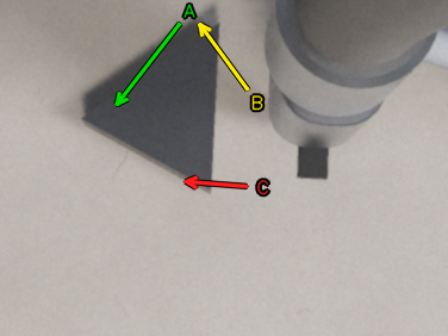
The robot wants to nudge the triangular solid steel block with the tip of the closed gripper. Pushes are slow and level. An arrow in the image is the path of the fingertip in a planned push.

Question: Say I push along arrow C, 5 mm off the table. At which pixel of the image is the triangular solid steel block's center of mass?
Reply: (171, 113)

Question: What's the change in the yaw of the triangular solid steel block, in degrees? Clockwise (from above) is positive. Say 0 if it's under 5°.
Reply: 17
